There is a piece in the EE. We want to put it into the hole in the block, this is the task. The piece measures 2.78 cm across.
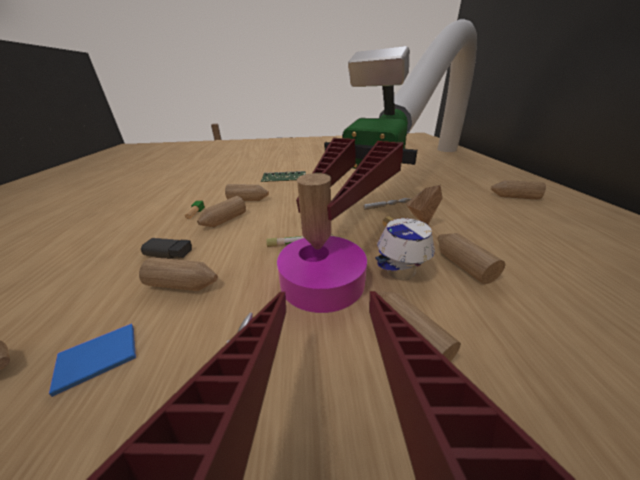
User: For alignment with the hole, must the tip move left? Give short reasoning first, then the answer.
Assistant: Tip at (317, 247), hole at (313, 252)
Gap along the axis ≈ 3.8 mm
Pushed straight in, it lands at (317, 250)
Its miss has a component of 4.1 px right
Scale that way ≈ 1.02 px/mm
Offset = 4.1 / 1.02 = 4.0 mm
So: yes
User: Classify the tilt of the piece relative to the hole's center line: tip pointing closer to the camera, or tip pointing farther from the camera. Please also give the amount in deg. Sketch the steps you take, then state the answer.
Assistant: If it were straight, the piece would be seen about 57° from end-on
It's seen about 55° from end-on
Its top leans 57 - 55 = 2° closer to the camera, so its tip points farther from the camera
So: 2 degrees farther
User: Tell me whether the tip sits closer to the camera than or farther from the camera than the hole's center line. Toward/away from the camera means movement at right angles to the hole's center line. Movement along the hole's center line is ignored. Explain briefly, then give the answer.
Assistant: Tip at (317, 247), hole at (313, 252)
Gap along the axis ≈ 3.8 mm
Pushed straight in, it lands at (317, 250)
Its miss has a component of 2.0 px farther from the camera
Scale that way ≈ 0.58 px/mm
Offset = 2.0 / 0.58 = 3.4 mm
So: farther
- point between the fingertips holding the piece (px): (313, 210)
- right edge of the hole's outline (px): (329, 252)
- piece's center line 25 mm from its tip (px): (316, 225)
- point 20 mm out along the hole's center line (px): (313, 235)
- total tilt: 2 degrees
